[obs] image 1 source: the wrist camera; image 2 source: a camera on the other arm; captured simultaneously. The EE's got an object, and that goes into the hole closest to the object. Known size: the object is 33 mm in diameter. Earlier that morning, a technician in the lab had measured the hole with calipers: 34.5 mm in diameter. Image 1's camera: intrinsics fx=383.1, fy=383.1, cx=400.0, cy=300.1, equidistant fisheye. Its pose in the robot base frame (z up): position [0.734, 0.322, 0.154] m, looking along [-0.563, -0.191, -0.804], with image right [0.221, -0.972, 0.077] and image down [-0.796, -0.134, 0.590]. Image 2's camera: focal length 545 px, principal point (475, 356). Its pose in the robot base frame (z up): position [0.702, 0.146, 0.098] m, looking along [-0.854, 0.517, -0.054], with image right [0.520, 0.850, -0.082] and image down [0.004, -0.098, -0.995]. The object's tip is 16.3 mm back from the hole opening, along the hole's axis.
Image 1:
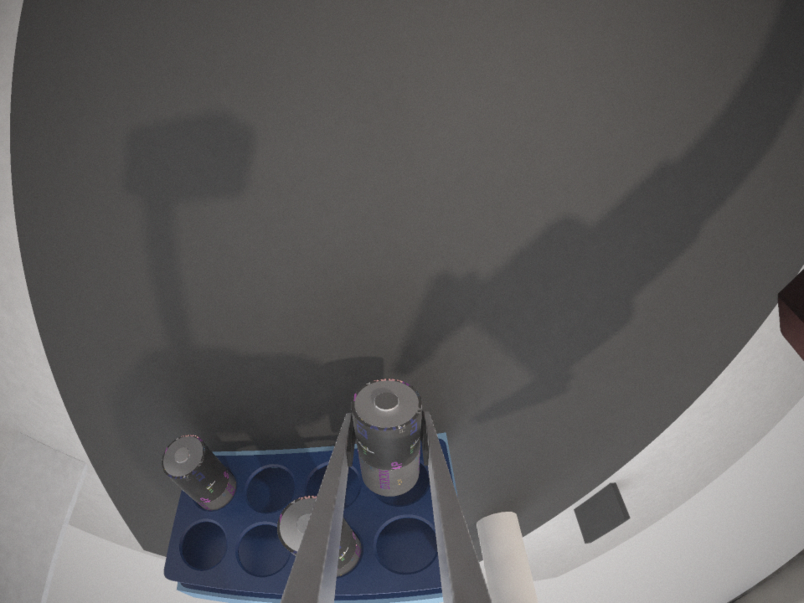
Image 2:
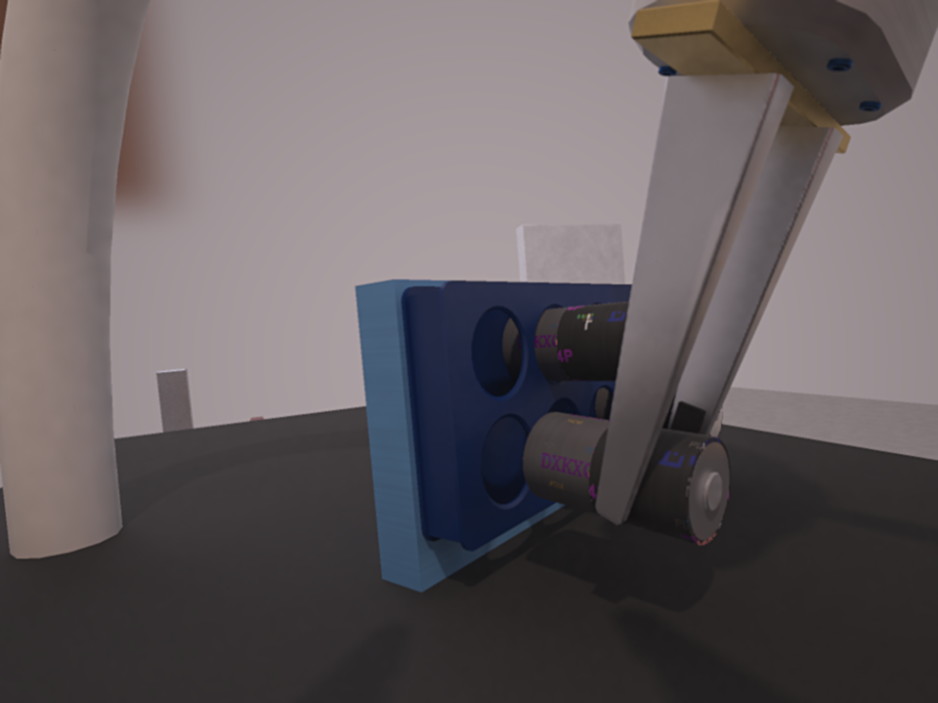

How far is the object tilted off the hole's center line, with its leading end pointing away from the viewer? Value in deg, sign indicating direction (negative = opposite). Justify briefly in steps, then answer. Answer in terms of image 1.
If it were straight, the object would be seen about 29° from end-on
It's seen about 32° from end-on
Its back end leans 32 - 29 = 3° away from the viewer, so its leading end points toward the viewer
So: -3
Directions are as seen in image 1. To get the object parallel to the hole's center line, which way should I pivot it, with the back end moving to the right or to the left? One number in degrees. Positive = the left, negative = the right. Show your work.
Leading end at (390, 472)
50 mm back along its center line: (387, 417)
If it were straight, that would be at (375, 424)
The difference has a component of 13.0 px to the right
At about 2.08 px/mm, that's 13.0 / 2.08 = 6.2 mm
Its back end leans asin(6.2 / 50) = 7° that way, so its leading end points to the left
So: 7
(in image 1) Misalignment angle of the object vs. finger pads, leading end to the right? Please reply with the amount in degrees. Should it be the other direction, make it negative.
0
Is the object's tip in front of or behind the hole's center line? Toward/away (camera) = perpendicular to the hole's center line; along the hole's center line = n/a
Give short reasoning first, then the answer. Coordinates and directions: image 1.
Image 1: leading end at (390, 472), hole at (400, 479)
Image 2: leading end at (550, 454), hole at (510, 460)
Let g be the gap along the axis, d the offset away from image 1's camera, and s the offset to the right in image 1
s ≈ -4.6 mm
In image 1 it looks 5.6 mm out along the axis: 0.46 g + 0.89 d + 0.02 s = 5.6
In image 2 it looks 15.1 mm out along the axis: 0.82 g + 0.27 d - 0.51 s = 15.1
Solving: g = 16.2 mm, d = -2.0 mm
So: in front
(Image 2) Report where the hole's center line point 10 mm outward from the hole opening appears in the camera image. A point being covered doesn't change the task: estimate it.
(531, 463)
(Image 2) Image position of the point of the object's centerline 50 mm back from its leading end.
(675, 483)
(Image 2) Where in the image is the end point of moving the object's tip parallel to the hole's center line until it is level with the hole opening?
(515, 451)
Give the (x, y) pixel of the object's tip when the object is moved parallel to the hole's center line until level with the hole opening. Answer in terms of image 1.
(394, 484)
